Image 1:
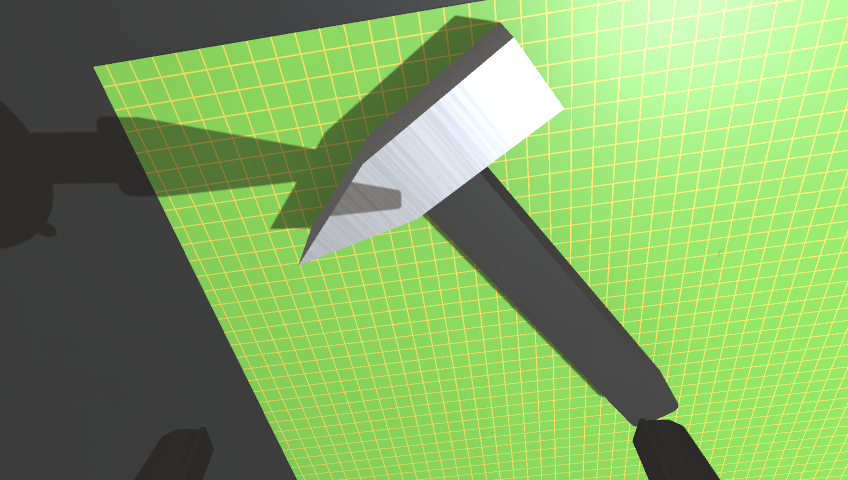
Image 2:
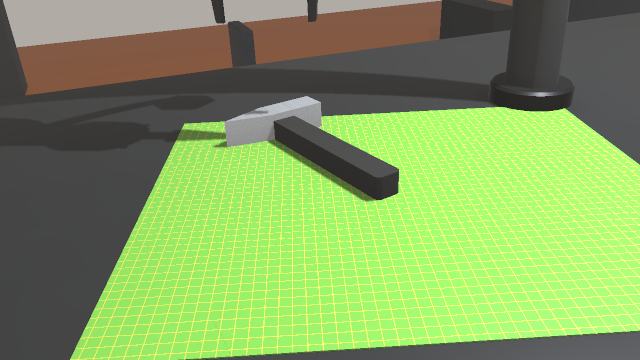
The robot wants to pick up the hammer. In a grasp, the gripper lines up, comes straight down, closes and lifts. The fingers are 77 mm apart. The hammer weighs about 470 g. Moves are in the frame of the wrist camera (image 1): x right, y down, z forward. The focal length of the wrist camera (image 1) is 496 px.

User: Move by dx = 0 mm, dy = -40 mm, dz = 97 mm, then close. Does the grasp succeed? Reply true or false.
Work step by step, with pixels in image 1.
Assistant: Open fingertips: (321, 229) and (525, 225)
Their height above the table: 10 mm
Way in: a finger hits the hammer at (312, 246).
Answer: false
